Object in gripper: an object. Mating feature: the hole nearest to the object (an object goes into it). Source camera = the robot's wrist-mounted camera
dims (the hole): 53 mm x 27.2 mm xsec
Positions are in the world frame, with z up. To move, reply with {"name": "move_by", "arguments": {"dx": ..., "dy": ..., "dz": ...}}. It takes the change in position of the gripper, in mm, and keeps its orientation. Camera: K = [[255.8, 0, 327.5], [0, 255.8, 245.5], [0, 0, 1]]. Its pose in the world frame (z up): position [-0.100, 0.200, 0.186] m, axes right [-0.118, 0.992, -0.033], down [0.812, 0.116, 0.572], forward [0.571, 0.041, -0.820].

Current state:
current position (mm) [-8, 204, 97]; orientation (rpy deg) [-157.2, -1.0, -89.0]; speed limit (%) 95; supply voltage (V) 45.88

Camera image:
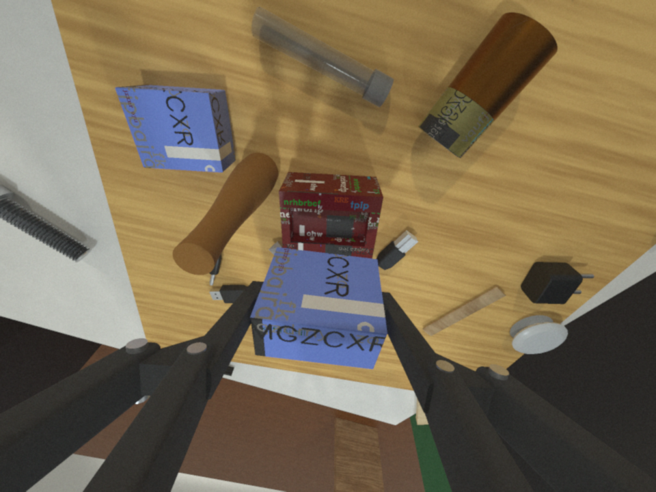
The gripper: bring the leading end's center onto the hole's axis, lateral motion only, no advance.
{"name": "move_by", "arguments": {"dx": 0, "dy": 0, "dz": 0}}
